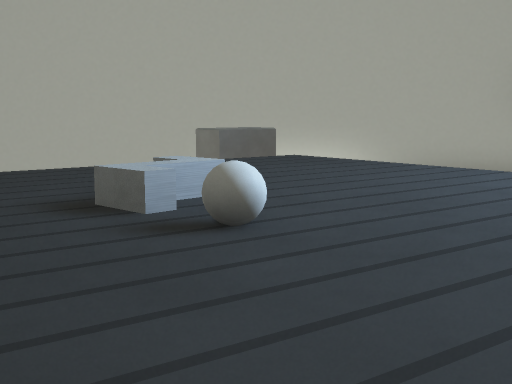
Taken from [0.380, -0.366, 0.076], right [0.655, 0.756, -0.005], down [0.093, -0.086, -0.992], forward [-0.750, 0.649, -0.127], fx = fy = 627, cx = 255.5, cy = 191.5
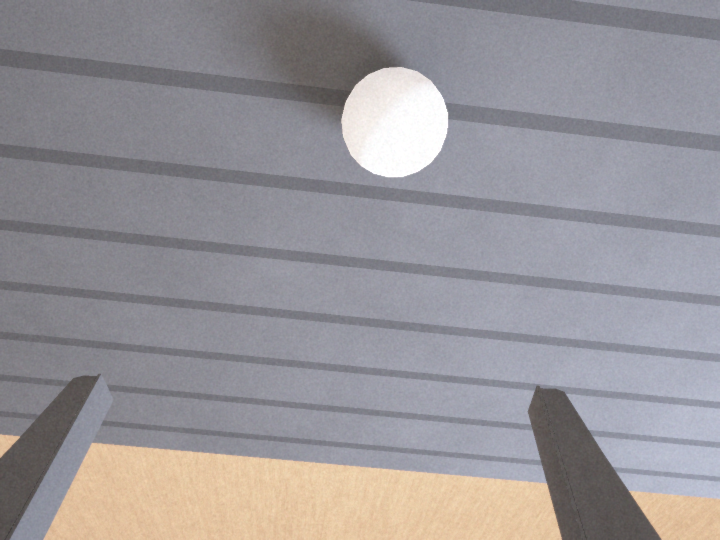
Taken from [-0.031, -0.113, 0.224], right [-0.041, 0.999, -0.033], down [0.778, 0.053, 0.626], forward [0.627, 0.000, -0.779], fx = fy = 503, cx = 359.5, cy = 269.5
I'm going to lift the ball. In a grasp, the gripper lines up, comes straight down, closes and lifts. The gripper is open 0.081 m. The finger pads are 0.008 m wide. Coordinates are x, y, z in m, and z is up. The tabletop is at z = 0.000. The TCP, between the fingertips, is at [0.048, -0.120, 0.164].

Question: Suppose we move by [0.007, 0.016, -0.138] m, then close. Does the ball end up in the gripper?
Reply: Yes.
